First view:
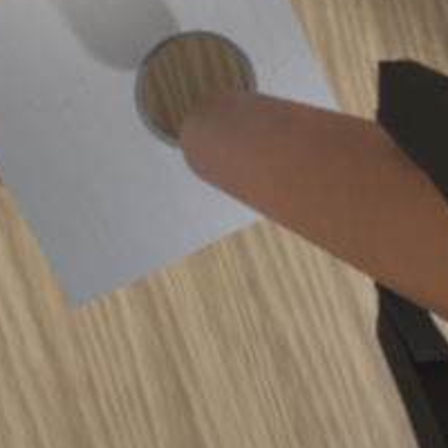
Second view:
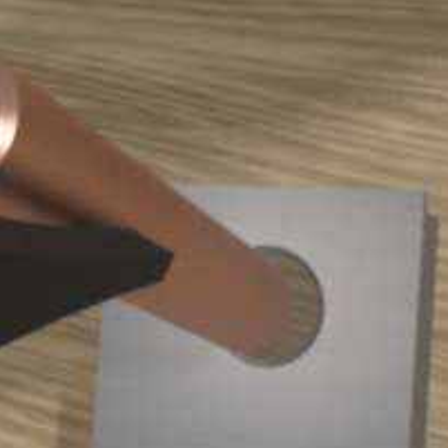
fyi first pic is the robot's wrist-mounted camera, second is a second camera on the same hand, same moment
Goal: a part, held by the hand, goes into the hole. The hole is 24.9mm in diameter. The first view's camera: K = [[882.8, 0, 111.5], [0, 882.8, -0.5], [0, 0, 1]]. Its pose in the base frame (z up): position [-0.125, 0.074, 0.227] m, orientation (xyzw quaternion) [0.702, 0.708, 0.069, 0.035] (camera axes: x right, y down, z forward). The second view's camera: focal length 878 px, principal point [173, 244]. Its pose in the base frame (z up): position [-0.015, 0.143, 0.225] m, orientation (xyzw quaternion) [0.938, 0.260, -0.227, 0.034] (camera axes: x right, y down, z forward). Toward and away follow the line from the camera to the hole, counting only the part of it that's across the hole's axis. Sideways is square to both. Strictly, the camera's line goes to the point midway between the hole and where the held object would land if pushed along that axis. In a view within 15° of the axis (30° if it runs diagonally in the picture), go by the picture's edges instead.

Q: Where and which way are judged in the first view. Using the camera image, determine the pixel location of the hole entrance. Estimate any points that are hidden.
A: [196, 91]
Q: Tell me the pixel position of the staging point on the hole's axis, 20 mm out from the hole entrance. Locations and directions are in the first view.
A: [209, 115]
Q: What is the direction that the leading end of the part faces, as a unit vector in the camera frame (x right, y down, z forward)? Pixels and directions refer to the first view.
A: [-0.23, 0.01, 0.97]
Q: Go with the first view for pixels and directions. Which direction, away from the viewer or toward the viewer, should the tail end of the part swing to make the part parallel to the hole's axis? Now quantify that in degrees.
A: Away, 2°
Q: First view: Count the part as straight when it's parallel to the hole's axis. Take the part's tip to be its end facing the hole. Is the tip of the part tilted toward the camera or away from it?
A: away
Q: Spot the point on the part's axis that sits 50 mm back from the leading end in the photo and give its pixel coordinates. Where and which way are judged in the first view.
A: [346, 184]
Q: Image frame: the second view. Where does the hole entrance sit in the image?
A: [265, 306]
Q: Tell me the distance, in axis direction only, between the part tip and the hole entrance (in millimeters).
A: 23 mm
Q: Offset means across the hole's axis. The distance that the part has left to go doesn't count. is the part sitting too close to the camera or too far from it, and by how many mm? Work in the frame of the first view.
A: too far from the camera, 4 mm
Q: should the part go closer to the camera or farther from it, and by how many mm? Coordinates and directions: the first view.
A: closer to the camera, 4 mm
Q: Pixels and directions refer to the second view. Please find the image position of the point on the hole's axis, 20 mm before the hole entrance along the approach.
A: [232, 307]
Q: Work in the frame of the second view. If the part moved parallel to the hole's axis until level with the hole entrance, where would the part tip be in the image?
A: [283, 303]
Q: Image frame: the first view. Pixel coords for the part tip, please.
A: [225, 135]
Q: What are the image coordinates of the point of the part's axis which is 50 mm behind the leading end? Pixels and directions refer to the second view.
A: [124, 231]
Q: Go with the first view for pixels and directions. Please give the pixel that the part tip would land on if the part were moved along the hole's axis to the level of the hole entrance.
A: [207, 105]
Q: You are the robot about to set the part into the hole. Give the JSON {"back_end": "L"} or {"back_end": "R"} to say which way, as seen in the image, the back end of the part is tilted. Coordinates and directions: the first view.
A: {"back_end": "R"}
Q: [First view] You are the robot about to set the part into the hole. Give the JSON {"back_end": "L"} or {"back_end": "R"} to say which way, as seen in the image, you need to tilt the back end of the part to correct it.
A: {"back_end": "L"}
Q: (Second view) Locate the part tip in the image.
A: [246, 304]
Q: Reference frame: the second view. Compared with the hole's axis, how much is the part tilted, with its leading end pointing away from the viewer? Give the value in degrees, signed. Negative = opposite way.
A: -1
